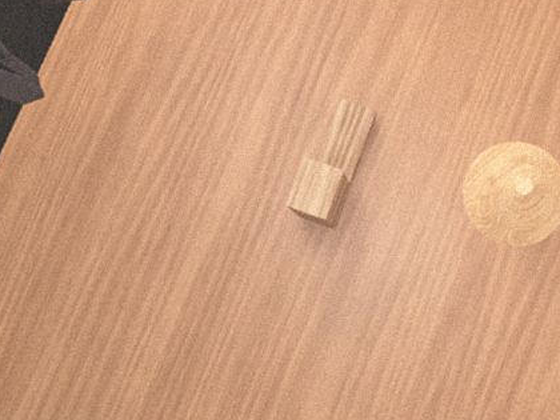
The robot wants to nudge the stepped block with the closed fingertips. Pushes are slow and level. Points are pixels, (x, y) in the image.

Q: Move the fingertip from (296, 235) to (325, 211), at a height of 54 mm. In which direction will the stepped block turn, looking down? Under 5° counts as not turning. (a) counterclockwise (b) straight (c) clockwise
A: a
